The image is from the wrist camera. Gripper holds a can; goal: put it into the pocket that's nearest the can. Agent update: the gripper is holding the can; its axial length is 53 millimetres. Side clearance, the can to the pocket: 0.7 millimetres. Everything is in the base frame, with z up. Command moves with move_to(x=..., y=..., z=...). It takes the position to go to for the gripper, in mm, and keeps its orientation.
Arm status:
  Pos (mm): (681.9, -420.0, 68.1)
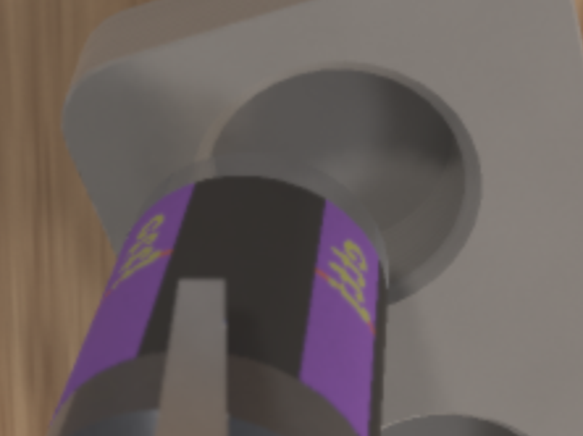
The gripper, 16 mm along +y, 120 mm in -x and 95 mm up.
move_to(x=561.9, y=-404.0, z=163.1)
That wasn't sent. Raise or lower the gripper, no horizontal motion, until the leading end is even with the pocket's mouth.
move_to(x=681.9, y=-420.0, z=58.0)
